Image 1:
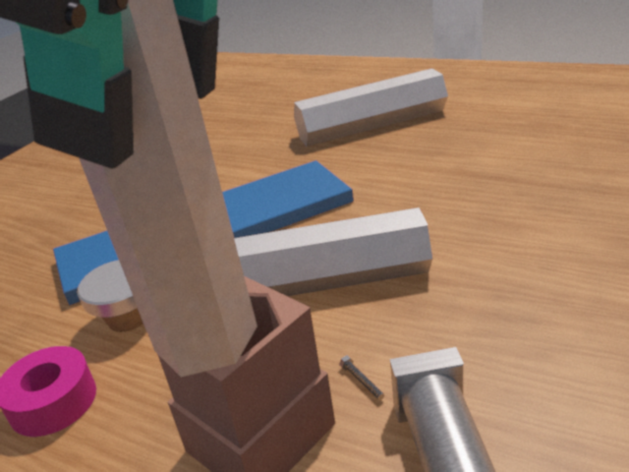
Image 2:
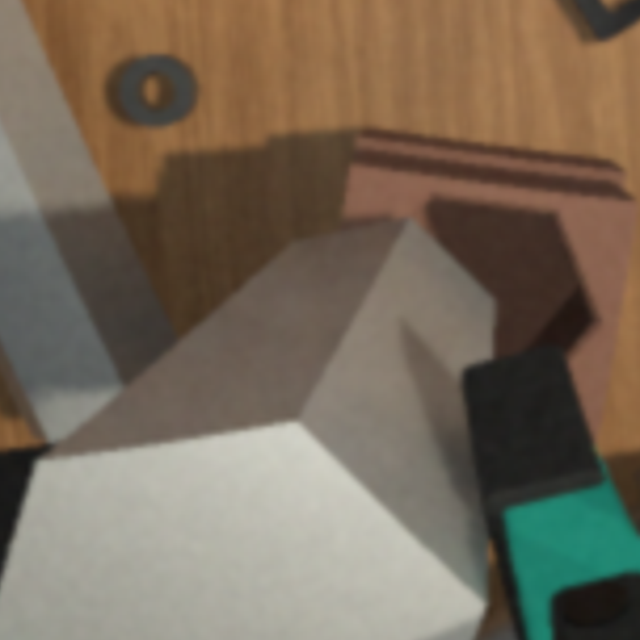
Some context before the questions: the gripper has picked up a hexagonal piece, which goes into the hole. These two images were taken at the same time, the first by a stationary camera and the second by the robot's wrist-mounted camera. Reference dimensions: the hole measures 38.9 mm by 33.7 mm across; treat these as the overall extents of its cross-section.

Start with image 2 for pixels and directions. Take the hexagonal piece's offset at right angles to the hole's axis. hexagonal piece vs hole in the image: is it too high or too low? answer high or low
low

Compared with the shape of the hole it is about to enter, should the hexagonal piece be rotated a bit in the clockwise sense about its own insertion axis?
Yes

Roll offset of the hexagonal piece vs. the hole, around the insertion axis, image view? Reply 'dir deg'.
ccw 22.3

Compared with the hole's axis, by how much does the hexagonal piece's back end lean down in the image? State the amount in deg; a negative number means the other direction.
-0.3

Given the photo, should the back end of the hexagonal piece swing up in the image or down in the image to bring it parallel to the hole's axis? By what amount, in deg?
Down, 0.3°

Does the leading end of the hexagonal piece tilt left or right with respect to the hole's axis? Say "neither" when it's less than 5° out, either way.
neither

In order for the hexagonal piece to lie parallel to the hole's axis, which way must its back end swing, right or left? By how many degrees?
Right, 1.4°
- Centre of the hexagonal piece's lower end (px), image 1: (206, 338)
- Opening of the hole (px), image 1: (230, 321)
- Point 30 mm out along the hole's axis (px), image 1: (214, 258)
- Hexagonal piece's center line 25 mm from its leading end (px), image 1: (188, 284)
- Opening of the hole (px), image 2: (475, 307)
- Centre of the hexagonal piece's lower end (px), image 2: (375, 326)
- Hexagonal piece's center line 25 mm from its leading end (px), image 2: (360, 359)
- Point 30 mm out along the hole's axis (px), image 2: (476, 345)
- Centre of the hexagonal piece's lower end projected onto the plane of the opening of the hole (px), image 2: (377, 320)
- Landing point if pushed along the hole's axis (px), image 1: (209, 348)

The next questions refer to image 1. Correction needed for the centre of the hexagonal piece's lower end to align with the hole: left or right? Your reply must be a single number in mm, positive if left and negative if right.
-10.4

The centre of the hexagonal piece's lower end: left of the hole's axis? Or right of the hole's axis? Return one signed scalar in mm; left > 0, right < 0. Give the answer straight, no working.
10.4
